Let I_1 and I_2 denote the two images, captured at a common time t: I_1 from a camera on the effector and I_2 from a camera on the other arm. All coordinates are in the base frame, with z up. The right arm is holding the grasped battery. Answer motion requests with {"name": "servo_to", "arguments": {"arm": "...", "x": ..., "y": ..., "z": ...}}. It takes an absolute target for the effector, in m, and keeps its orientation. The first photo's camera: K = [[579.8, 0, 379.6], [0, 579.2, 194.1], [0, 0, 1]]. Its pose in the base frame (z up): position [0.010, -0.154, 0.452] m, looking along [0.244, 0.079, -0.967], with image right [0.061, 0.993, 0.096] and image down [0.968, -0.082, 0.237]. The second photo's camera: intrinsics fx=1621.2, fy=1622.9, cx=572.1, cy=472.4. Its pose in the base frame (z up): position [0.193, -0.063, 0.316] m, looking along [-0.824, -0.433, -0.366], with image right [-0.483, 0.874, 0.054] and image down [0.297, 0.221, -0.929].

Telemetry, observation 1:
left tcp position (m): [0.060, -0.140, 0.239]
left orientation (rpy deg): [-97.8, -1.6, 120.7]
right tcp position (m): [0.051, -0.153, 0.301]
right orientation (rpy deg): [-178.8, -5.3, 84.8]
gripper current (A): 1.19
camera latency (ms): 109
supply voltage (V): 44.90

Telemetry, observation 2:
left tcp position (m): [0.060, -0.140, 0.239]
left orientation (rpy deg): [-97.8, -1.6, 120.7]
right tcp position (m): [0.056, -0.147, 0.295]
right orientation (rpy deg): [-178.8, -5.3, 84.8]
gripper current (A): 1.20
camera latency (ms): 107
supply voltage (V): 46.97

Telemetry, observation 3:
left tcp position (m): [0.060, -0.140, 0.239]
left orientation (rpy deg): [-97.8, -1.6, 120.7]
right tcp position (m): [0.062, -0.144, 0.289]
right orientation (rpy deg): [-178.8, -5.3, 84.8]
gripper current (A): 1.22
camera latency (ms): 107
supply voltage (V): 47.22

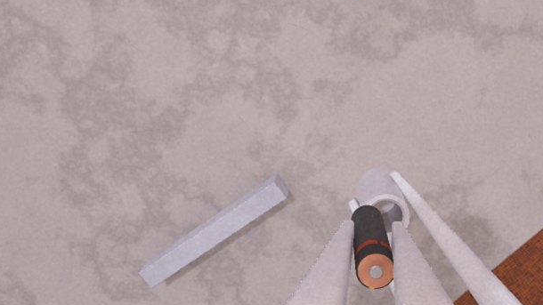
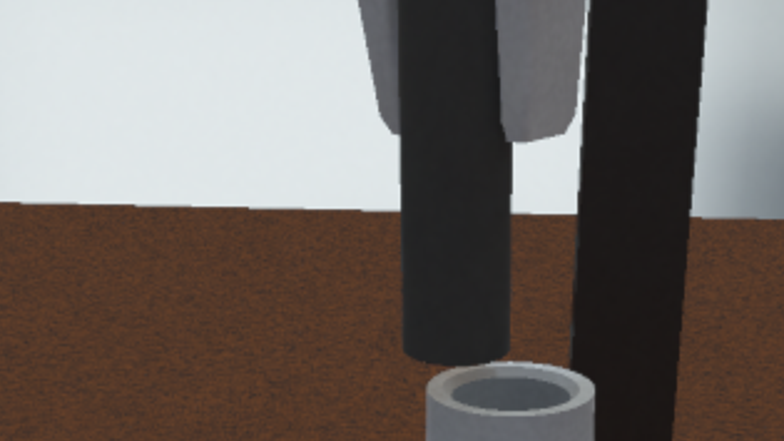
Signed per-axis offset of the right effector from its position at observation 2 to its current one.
[0.006, 0.003, -0.006]
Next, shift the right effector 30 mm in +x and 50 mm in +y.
{"name": "servo_to", "arguments": {"arm": "right", "x": 0.092, "y": -0.094, "z": 0.289}}
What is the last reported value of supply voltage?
47.22 V
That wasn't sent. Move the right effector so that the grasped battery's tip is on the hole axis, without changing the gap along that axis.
{"name": "servo_to", "arguments": {"arm": "right", "x": 0.062, "y": -0.138, "z": 0.289}}
